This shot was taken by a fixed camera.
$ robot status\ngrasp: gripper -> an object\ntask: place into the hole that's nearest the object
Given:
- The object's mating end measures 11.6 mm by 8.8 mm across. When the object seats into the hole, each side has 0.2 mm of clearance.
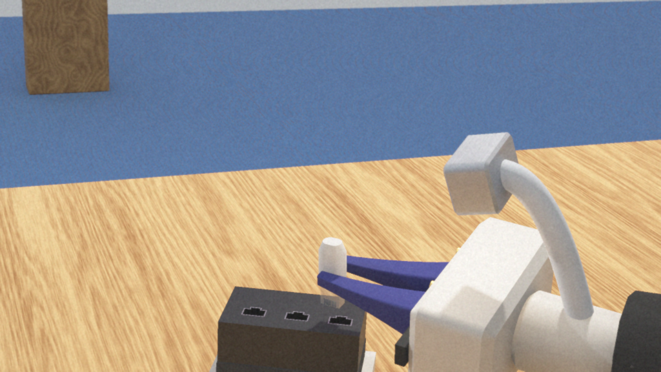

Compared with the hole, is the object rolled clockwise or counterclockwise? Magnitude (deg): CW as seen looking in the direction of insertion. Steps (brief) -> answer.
Across its tip, its midline runs from [323, 300] to [342, 306]
Matched to the hole, that would run from [322, 302] to [343, 304]
So it's rolled about 21° clockwise
Final answer: clockwise, 21°
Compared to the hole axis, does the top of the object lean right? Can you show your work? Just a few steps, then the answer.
Tip at [332, 303]
30 mm back along its center line: [332, 255]
If it were straight, that would be at [335, 253]
The difference has a component of 2.8 px left
At about 1.85 px/mm, that's 2.8 / 1.85 = 1.5 mm
Its top leans asin(1.5 / 30) = 3° that way, so its tip points right
Final answer: no
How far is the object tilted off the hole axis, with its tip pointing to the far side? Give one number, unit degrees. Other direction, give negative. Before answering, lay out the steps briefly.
If it were straight, the object would be seen about 64° from end-on
It's seen about 58° from end-on
Its top leans 64 - 58 = 6° to the near side, so its tip points to the far side
Final answer: 6
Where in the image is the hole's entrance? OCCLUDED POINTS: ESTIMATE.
[340, 321]
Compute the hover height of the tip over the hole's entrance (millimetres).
10.6 mm
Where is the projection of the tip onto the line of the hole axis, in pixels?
[341, 304]
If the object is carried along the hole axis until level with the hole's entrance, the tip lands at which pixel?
[331, 320]
